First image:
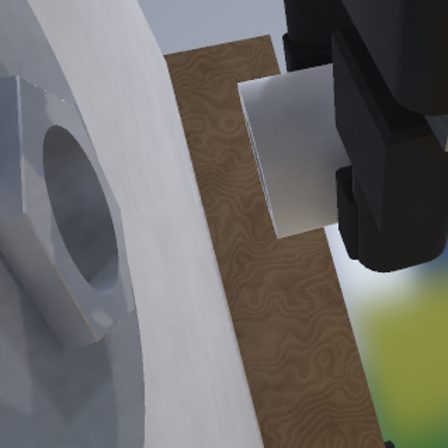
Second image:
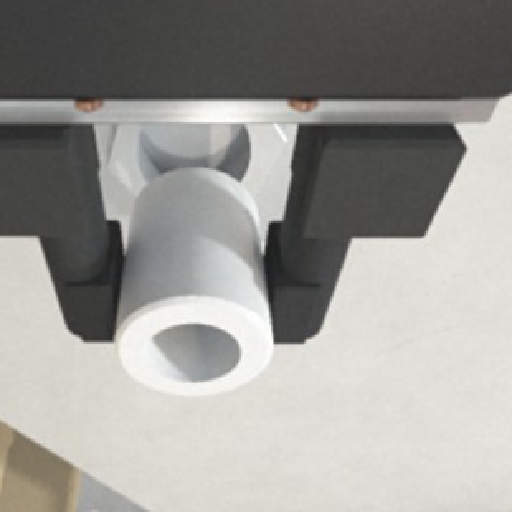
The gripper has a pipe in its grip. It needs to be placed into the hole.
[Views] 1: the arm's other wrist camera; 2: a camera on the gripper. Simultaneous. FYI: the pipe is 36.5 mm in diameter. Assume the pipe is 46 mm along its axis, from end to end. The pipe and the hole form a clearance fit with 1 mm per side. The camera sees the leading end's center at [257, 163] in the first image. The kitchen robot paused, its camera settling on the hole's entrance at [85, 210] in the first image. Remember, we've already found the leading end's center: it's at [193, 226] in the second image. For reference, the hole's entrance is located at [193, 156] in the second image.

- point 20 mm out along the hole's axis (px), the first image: [175, 189]
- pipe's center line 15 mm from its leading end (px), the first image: [319, 148]
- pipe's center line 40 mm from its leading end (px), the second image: [193, 334]
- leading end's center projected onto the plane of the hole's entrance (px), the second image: [194, 150]
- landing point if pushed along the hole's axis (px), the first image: [81, 204]

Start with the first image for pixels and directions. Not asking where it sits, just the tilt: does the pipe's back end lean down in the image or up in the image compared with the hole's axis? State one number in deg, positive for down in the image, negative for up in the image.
0

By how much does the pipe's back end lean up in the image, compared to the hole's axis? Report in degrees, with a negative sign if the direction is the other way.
0

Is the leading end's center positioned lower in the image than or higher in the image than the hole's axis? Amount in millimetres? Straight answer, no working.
higher, 1.5 mm

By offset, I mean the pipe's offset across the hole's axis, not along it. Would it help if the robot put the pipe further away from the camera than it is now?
Yes

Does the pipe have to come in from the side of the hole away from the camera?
No

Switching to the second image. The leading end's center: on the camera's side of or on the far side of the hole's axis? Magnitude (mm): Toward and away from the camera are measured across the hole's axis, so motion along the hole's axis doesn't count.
camera's side, 2.0 mm

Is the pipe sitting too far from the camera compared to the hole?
No
